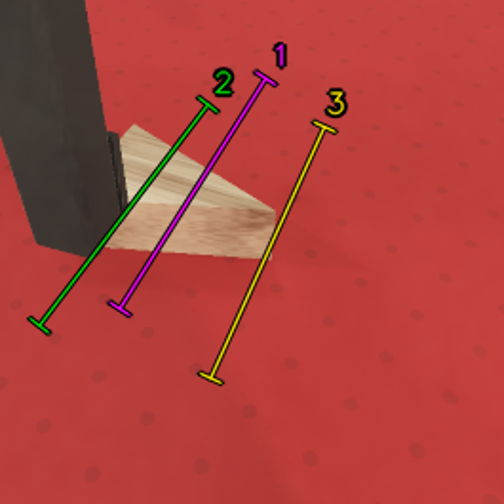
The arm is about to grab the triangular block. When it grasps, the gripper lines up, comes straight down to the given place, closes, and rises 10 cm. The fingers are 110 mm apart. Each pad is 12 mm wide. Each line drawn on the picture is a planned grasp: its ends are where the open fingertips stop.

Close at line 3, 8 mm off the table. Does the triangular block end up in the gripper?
Yes.
